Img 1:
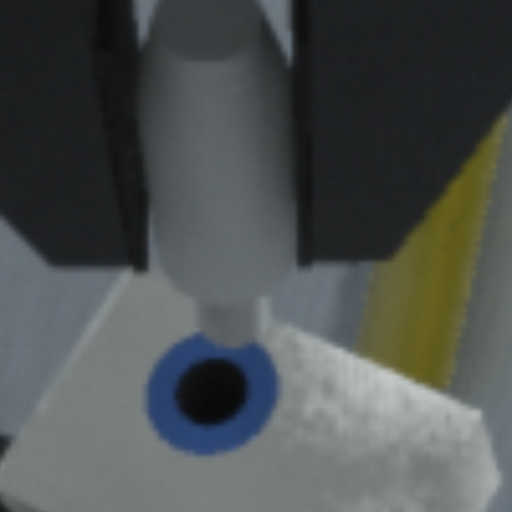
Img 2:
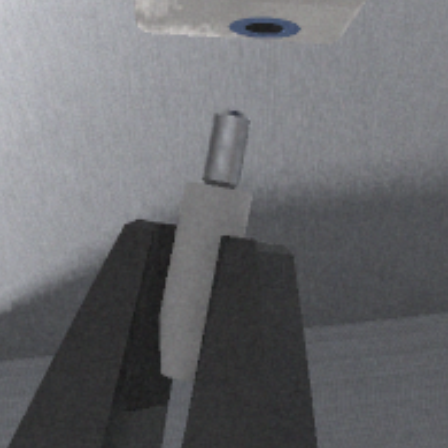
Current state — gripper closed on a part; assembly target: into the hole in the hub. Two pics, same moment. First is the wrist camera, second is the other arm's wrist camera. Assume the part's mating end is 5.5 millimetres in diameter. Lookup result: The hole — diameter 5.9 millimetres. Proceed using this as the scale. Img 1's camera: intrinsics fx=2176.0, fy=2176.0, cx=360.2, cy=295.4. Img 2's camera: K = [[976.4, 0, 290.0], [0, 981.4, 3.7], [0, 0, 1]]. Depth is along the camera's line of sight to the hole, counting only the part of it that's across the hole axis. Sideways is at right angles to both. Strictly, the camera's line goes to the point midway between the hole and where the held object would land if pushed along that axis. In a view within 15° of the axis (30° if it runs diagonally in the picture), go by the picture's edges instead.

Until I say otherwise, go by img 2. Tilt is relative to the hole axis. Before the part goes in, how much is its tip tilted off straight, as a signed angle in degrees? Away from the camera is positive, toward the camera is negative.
-5.8°

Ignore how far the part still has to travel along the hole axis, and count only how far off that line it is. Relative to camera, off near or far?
Far

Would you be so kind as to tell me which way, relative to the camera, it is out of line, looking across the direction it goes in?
Away from the camera

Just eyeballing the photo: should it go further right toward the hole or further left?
It should go further right.

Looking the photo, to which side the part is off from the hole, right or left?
Left

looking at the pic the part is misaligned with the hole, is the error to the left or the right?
to the left

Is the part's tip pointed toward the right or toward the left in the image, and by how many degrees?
Toward the right, 8.3°
